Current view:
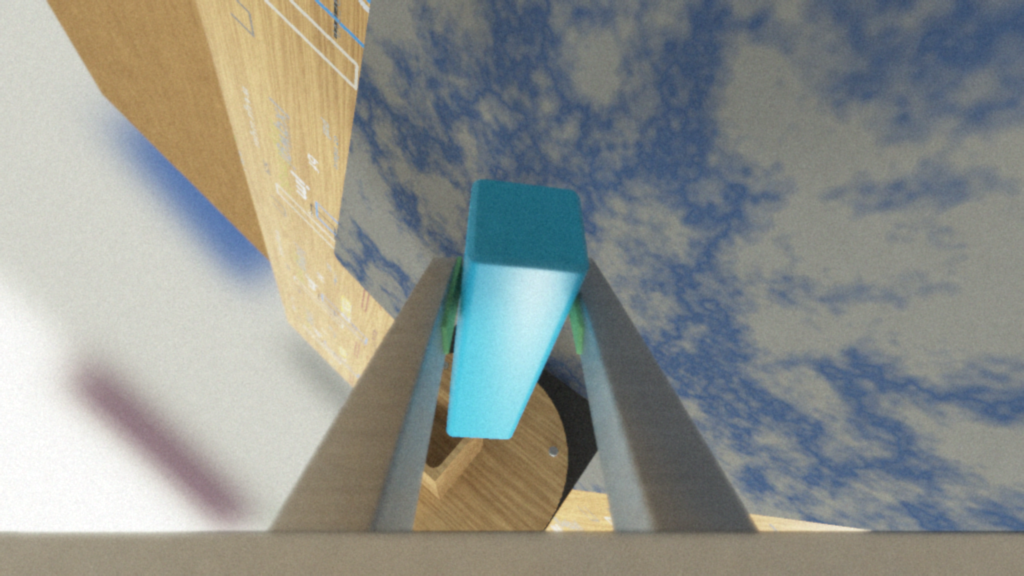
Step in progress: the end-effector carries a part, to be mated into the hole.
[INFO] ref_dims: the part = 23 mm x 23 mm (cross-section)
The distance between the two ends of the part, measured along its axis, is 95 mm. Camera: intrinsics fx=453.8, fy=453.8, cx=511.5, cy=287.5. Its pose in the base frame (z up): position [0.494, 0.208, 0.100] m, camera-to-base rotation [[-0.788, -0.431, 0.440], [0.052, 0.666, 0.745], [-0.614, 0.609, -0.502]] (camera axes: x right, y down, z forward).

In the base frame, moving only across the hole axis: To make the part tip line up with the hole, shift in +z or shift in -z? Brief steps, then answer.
Move right ≈ -19.2 mm, along [-0.67, 0.10, -0.73]
Move away from the camera ≈ 10.2 mm, along [0.72, -0.11, -0.68]
z: -19.2 × -0.73 + 10.2 × -0.68 = 7.1 mm
Answer: +z
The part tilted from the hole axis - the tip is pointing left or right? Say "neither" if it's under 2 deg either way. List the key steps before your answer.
Tip at [480, 406]
50 mm back along its center line: [498, 336]
If it were straight, that would be at [483, 337]
The difference has a component of 15.4 px right
At about 3.65 px/mm, that's 15.4 / 3.65 = 4.2 mm
Its back end leans asin(4.2 / 50) = 5° that way, so its tip points left
Answer: Left
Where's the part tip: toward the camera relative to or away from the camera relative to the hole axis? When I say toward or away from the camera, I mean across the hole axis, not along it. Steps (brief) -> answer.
Tip at [480, 406], hole at [433, 428]
Gap along the axis ≈ 44.8 mm
Pushed straight in, it lands at [479, 445]
Its miss has a component of 22.9 px toward the camera
Scale that way ≈ 2.24 px/mm
Offset = 22.9 / 2.24 = 10.2 mm
Answer: Toward
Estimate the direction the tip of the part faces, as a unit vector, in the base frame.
[0.21, 0.98, 0.06]
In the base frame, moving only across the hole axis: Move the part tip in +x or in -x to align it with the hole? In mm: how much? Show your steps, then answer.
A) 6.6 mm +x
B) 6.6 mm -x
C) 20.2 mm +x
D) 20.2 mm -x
Move right ≈ -19.2 mm, along [-0.67, 0.10, -0.73]
Move away from the camera ≈ 10.2 mm, along [0.72, -0.11, -0.68]
x: -19.2 × -0.67 + 10.2 × 0.72 = 20.2 mm
Answer: C
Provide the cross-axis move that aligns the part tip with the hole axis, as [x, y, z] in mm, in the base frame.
[20.3, -3.2, 7.1]
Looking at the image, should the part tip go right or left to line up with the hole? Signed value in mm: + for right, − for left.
-19.2
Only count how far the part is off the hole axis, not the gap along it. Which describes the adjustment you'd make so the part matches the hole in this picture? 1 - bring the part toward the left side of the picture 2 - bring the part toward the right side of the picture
1
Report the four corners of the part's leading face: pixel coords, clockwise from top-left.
[454, 378], [509, 382], [508, 436], [449, 433]
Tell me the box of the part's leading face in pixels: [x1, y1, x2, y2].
[449, 378, 509, 436]
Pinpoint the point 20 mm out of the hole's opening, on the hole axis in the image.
[430, 412]
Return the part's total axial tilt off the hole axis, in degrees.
5 deg
